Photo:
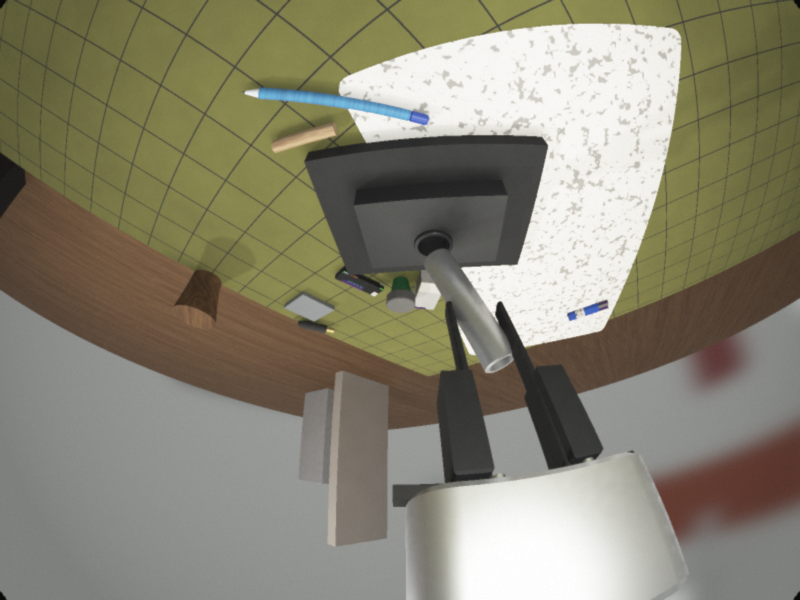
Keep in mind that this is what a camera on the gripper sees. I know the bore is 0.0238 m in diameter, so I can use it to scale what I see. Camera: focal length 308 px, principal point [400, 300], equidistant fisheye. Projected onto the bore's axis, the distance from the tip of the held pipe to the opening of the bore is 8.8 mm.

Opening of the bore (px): [433, 246]
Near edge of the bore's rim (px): [432, 235]
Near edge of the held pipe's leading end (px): [436, 250]
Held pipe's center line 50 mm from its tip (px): [470, 312]
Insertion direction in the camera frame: [0.00, -0.85, 0.53]
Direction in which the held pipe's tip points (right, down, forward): [-0.35, -0.74, 0.58]
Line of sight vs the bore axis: 48°
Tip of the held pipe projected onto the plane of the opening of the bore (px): [436, 251]
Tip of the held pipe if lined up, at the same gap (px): [434, 255]
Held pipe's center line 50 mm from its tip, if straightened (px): [442, 321]

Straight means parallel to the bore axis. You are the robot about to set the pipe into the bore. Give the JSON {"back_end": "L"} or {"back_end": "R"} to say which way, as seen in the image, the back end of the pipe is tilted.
{"back_end": "R"}

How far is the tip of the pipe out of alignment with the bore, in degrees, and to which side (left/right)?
21 degrees, left

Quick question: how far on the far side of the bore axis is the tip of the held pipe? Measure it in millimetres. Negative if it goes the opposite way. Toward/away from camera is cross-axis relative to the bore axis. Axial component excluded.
+5

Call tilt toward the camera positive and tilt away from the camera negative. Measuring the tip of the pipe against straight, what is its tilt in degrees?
-3°

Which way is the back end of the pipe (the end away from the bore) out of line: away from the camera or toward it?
Toward it
